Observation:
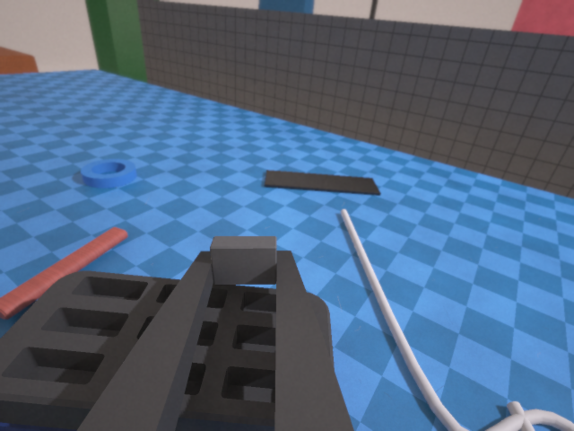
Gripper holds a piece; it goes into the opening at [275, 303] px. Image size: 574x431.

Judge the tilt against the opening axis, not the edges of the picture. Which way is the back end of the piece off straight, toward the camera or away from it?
Away from the camera, by 6°.
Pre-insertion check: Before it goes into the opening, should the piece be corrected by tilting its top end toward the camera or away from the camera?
Its top end should be tilted 6° toward the camera.
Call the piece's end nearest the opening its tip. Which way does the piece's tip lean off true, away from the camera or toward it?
Toward
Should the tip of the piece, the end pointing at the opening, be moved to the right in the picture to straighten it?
No
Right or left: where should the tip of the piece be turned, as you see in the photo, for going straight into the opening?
left
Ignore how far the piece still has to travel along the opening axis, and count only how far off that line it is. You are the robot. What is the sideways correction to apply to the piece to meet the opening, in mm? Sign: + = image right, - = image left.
+14 mm
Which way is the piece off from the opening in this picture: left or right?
left
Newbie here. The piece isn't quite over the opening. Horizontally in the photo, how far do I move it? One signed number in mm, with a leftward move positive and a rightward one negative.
-14 mm
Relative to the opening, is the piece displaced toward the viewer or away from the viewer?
Away from the viewer
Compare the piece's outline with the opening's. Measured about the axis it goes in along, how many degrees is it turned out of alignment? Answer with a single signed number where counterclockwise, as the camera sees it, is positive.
+4 degrees
